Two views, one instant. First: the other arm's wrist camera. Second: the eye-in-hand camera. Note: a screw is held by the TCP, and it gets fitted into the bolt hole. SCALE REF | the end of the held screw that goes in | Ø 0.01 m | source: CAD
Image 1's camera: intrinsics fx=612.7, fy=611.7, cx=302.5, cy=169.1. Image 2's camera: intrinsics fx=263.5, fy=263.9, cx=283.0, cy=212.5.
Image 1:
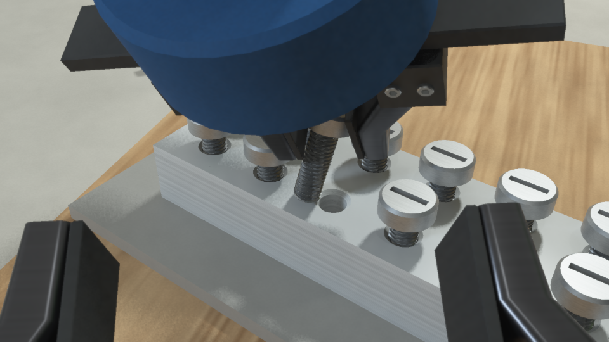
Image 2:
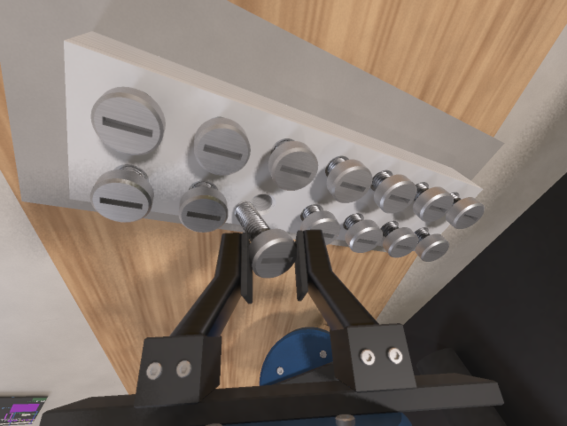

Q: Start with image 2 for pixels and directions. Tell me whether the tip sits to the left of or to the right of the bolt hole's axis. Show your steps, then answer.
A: Tip at (243, 209), bolt hole at (262, 204)
Gap along the axis ≈ 1.2 mm
Pushed straight in, it lands at (243, 208)
Its miss has a component of 19.6 px to the left
Scale that way ≈ 2.07 px/mm
Offset = 19.6 / 2.07 = 9.5 mm
Answer: left
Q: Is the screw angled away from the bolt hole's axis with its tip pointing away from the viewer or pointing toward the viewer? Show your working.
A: Tip at (243, 209)
30 mm back along its center line: (268, 247)
If it were straight, that would be at (253, 256)
The difference has a component of 3.0 px toward the viewer
At about 1.72 px/mm, that's 3.0 / 1.72 = 1.7 mm
Its back end leans asin(1.7 / 30) = 3° that way, so its tip points away from the viewer
Answer: away
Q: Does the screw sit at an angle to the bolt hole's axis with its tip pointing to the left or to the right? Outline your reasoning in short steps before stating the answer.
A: Tip at (243, 209)
30 mm back along its center line: (268, 247)
If it were straight, that would be at (253, 256)
The difference has a component of 16.6 px to the right
At about 2.56 px/mm, that's 16.6 / 2.56 = 6.5 mm
Its back end leans asin(6.5 / 30) = 13° that way, so its tip points to the left
Answer: left
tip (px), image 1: (306, 195)
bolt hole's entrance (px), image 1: (332, 200)
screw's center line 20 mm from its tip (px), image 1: (320, 149)
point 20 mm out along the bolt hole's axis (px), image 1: (335, 154)
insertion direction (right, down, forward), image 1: [-0.01, 0.80, 0.60]
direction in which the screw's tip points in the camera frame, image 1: [-0.23, 0.80, 0.56]
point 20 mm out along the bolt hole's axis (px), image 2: (271, 232)
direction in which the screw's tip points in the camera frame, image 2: [-0.44, -0.50, 0.75]
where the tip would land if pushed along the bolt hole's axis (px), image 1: (306, 197)
